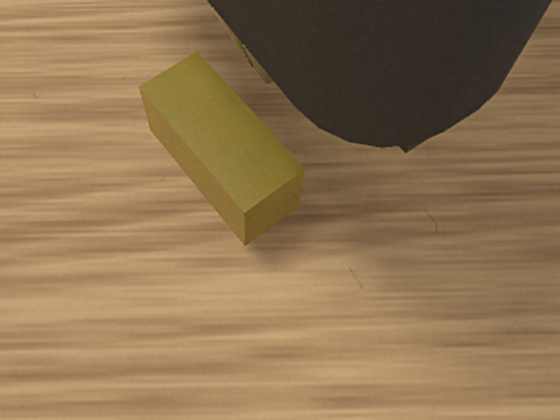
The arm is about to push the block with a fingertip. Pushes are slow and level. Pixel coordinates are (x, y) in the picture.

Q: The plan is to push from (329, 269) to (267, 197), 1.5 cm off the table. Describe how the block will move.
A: It slides along with almost no turn.
